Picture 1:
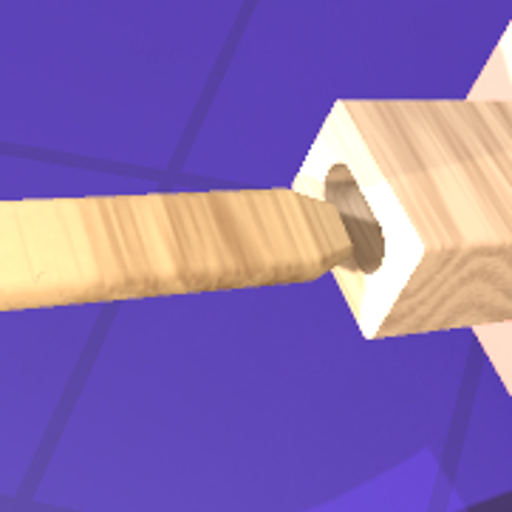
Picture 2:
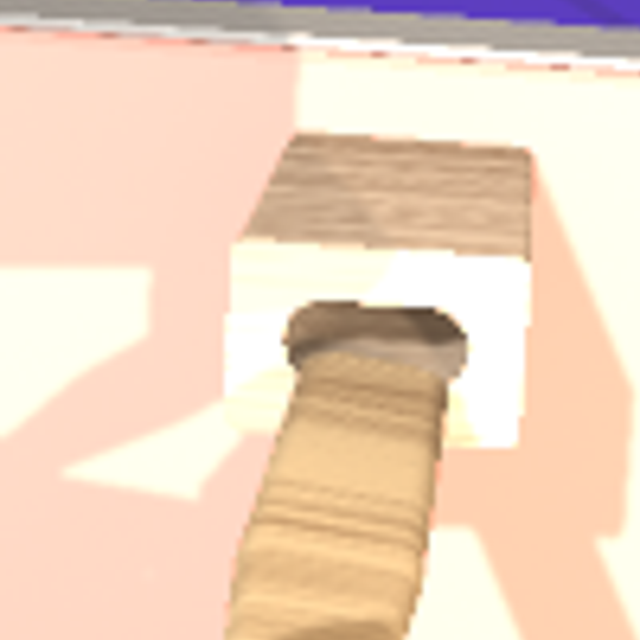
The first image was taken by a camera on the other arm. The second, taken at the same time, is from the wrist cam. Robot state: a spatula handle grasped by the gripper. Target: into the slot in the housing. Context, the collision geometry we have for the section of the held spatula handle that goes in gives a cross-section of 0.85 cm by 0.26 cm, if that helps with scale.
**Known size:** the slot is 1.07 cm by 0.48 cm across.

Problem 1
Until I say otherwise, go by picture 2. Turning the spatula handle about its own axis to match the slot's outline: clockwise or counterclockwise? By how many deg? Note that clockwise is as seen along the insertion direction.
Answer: counterclockwise, 6°
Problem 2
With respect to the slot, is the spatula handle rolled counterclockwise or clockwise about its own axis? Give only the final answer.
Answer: clockwise
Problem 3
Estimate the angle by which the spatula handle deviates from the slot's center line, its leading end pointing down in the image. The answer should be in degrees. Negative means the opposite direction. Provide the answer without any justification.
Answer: 0
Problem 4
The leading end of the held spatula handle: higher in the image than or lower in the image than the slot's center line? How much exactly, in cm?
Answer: lower, 0.14 cm
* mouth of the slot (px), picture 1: [353, 217]
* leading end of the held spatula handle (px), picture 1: [339, 231]
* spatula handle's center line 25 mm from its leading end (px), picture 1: [39, 252]
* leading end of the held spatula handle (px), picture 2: [376, 371]
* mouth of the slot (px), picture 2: [376, 345]
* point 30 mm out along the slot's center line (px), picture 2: [346, 463]
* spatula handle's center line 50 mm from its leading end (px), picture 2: [321, 603]
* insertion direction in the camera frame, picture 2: [0.01, -0.24, 0.97]
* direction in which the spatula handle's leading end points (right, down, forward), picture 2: [0.01, -0.24, 0.97]
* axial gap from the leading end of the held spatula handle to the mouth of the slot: 0.08 cm
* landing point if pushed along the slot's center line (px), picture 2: [377, 369]
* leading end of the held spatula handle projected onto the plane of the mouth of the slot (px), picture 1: [347, 230]
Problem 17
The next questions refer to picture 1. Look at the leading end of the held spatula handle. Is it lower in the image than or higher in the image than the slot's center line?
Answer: lower
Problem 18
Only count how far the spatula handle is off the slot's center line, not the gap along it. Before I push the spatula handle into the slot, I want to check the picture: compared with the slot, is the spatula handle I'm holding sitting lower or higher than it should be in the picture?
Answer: lower
